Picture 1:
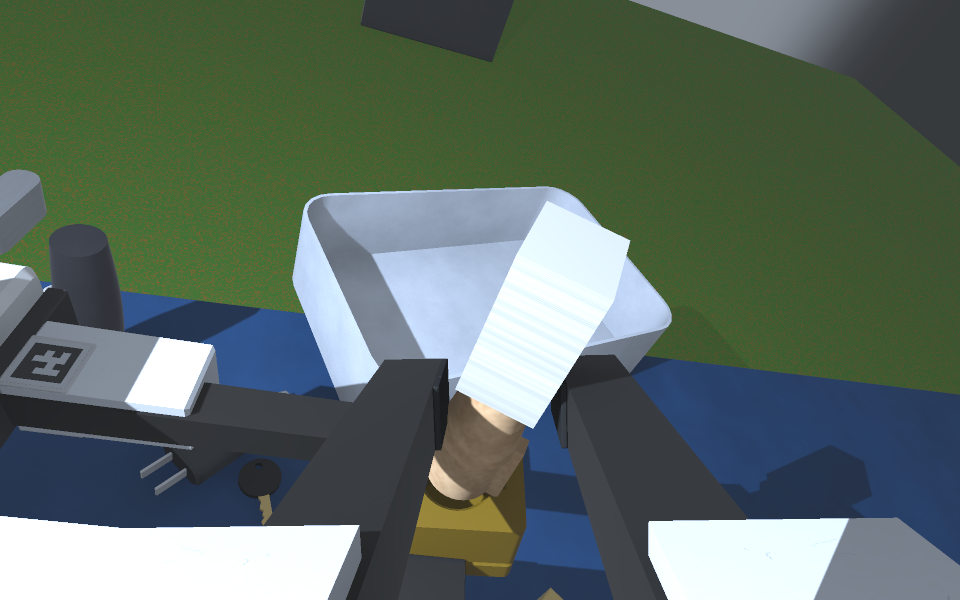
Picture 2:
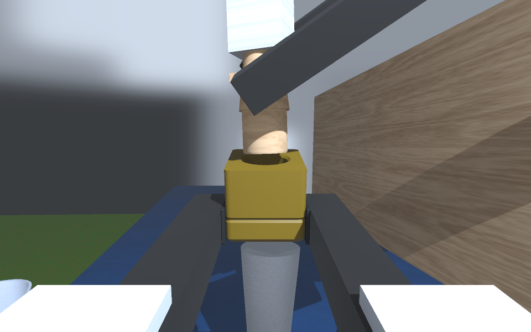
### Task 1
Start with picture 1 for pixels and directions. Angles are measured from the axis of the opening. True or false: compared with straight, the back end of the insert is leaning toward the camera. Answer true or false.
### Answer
false
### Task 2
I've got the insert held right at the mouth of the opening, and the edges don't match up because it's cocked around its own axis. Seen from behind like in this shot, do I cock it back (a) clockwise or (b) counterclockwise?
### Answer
b
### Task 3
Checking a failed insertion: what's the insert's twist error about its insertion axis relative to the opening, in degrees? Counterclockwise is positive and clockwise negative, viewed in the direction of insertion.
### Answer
-20°
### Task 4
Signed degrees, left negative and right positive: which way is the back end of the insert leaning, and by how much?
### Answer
+11°
